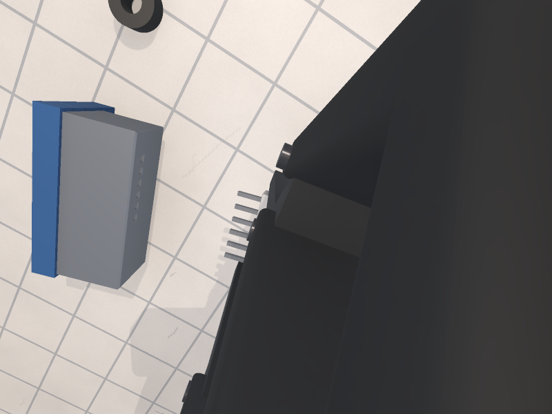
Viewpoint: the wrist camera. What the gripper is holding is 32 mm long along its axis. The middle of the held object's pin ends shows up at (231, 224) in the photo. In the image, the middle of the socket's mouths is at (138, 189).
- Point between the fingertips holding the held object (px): (275, 231)
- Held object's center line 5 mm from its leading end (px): (243, 228)
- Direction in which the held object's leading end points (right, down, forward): [-0.96, -0.27, 0.07]
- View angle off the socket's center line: 68°
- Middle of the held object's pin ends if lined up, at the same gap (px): (236, 215)
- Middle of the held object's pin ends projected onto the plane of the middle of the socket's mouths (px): (125, 196)

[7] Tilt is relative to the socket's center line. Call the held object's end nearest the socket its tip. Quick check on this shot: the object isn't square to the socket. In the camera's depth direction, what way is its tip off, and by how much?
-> Away from the camera, 5°

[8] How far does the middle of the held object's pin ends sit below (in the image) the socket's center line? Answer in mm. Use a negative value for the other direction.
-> 4.1

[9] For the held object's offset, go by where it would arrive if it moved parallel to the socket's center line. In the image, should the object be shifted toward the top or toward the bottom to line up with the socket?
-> Toward the top

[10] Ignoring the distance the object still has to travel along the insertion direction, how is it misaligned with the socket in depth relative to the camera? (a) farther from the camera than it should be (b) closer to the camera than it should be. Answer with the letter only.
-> b
